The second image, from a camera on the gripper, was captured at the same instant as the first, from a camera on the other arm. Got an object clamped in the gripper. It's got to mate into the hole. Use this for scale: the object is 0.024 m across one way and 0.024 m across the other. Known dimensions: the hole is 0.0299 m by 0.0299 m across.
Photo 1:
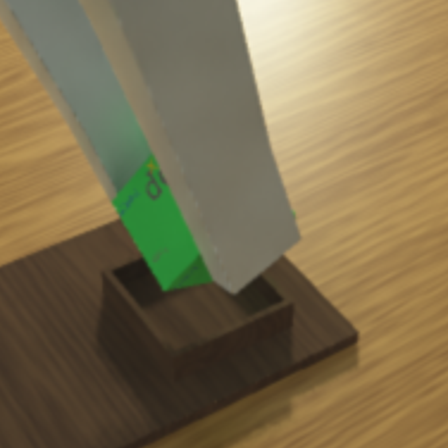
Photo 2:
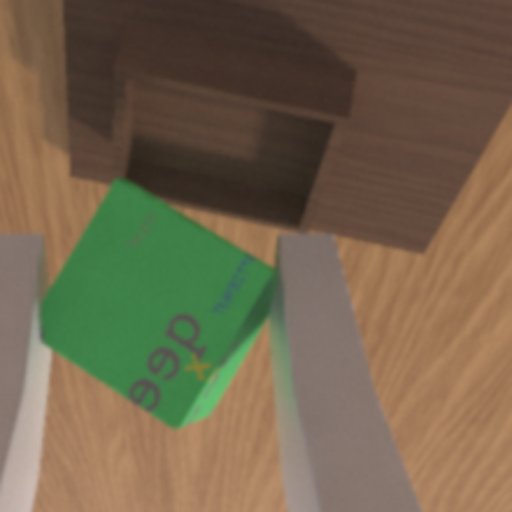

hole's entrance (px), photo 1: [196, 285]
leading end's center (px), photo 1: [173, 242]
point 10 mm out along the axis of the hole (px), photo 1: [197, 254]
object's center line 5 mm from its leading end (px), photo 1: [185, 228]
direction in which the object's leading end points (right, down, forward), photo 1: [-0.57, 0.54, 0.62]
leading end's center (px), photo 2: [209, 230]
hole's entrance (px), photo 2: [219, 158]
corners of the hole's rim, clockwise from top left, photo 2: [125, 78], [335, 123], [299, 228], [121, 188]
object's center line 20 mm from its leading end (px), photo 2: [136, 353]
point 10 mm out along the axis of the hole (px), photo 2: [206, 214]
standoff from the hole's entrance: 15.7 mm
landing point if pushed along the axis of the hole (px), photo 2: [230, 140]
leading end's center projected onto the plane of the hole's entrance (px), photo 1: [174, 290]
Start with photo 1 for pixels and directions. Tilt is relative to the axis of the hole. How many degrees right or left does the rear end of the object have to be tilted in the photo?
34° left.
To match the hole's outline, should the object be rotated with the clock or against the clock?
with
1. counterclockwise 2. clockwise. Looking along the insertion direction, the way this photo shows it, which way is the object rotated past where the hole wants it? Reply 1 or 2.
1
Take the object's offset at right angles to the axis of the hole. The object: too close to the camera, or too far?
Too close
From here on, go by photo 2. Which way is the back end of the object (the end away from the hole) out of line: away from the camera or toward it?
Away from the camera
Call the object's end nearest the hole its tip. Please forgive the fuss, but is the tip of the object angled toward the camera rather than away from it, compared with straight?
Yes
